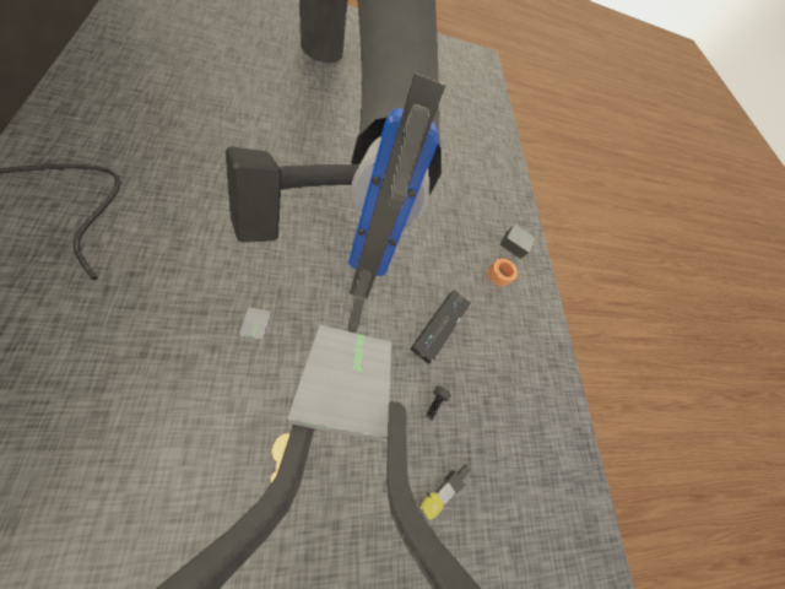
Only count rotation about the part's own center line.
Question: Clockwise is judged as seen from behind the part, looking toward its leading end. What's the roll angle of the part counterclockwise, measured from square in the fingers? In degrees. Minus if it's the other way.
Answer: -17
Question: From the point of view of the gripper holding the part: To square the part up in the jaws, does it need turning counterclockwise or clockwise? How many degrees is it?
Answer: Counterclockwise, 17 degrees
